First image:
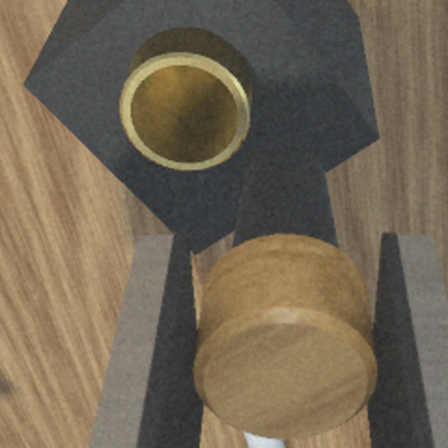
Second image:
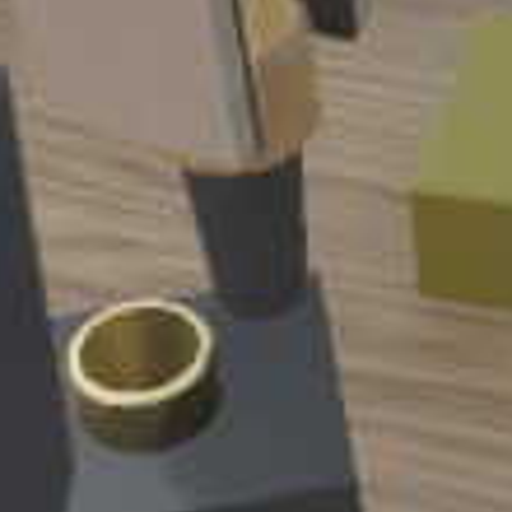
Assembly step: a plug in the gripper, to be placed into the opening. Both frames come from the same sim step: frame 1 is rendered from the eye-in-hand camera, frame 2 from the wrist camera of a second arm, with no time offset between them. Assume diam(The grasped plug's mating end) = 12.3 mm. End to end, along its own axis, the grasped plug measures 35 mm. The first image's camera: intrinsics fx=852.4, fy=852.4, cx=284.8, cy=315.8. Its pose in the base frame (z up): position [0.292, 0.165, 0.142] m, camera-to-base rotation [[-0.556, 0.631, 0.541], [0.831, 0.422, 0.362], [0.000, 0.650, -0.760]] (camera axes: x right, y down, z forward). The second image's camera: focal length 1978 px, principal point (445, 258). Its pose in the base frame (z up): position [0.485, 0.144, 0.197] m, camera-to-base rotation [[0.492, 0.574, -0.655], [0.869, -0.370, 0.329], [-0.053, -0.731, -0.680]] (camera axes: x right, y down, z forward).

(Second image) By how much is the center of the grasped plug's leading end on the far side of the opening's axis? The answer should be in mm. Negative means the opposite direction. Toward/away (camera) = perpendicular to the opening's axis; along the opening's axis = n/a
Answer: 4.1
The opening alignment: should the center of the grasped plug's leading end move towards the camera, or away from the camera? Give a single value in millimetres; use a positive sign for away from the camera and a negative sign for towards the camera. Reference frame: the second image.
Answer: -4.1
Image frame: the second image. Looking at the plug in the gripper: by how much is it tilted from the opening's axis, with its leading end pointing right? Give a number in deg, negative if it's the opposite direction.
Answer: 0
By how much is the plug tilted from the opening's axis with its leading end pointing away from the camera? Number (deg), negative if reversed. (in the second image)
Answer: 0
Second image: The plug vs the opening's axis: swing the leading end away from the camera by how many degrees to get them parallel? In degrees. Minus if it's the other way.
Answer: 0
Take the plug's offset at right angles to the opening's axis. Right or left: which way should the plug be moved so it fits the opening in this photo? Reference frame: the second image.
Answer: left
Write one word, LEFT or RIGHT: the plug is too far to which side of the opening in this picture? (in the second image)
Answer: RIGHT
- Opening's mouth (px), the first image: (184, 116)
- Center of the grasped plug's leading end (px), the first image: (285, 183)
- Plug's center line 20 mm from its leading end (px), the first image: (285, 283)
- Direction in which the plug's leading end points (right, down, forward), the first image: [0.00, -0.65, 0.76]
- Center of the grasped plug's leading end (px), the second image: (261, 286)
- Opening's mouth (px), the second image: (139, 349)
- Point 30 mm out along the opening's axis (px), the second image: (89, 129)
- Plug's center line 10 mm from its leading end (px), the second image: (250, 217)
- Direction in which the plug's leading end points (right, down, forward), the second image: [0.05, 0.73, 0.68]
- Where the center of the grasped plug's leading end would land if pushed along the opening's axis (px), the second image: (263, 298)
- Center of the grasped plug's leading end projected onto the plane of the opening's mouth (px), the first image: (285, 175)
